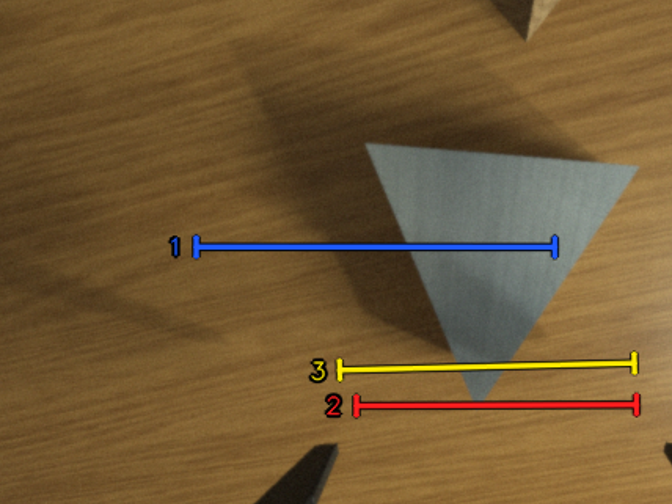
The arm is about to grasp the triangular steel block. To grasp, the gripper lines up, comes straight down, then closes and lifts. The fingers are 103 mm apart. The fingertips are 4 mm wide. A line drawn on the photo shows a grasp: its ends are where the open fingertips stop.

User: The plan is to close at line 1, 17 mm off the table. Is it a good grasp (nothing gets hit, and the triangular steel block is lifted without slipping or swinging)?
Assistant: No
